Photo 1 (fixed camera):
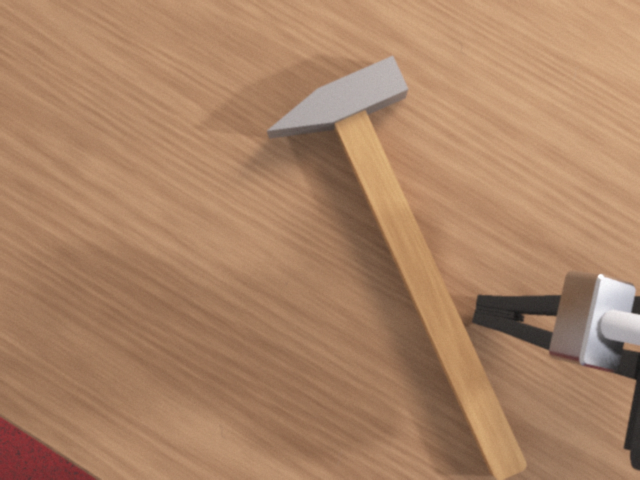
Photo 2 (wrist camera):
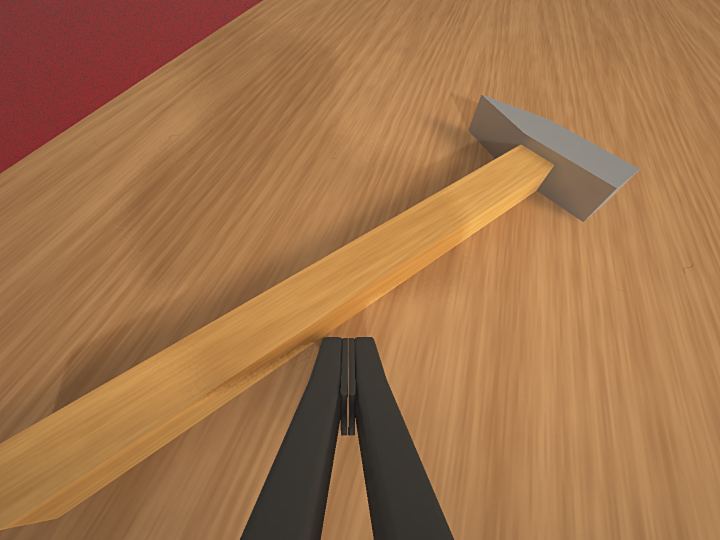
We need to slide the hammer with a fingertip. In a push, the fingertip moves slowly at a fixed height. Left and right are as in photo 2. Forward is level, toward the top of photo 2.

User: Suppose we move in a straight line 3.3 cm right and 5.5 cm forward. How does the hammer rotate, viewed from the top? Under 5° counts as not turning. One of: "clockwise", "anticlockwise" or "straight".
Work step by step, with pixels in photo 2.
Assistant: The push goes from [348, 355] to [425, 231].
In photo 2, it goes mostly up.
The center of mass is at [526, 172].
The push's line passes left of the center of mass.
Pushing up, left of the center of mass, turns it clockwise.
Answer: clockwise
